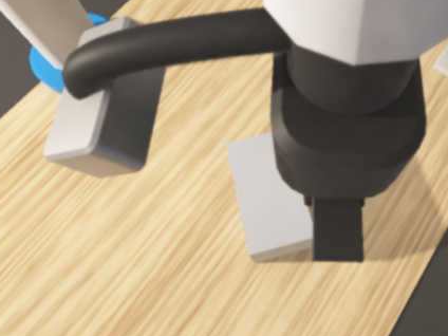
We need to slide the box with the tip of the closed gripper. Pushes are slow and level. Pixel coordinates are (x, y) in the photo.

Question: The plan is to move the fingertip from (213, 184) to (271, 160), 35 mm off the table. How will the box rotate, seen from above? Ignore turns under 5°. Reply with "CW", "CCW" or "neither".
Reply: CW
